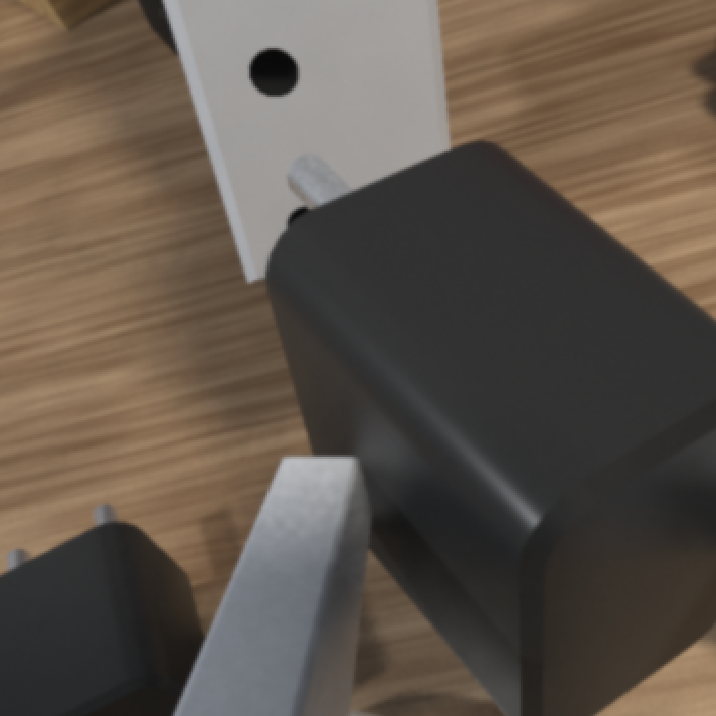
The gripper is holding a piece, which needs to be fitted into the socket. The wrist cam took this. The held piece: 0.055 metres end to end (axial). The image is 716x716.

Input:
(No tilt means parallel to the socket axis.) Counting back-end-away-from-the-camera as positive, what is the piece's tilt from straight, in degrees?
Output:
3 degrees

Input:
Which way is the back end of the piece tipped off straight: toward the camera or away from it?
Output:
The back end is tipped away from the camera.

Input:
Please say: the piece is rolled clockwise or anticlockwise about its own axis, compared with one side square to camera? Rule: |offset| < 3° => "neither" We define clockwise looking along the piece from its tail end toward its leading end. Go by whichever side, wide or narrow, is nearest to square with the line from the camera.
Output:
clockwise

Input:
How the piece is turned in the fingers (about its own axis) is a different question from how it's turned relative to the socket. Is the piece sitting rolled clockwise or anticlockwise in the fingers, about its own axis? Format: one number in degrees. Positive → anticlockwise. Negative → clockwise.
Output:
-1

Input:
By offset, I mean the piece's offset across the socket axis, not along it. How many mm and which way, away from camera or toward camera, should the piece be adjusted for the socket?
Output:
2.3 mm toward the camera.

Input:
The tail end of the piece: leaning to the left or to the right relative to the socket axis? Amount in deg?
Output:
right, 20°

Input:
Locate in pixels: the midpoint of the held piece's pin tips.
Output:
[320, 249]

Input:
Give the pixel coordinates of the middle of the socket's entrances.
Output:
[292, 153]

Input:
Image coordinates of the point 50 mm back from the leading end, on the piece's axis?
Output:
[617, 552]

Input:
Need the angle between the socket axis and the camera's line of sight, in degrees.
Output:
31°

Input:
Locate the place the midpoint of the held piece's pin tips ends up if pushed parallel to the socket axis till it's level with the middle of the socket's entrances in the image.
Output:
[296, 171]
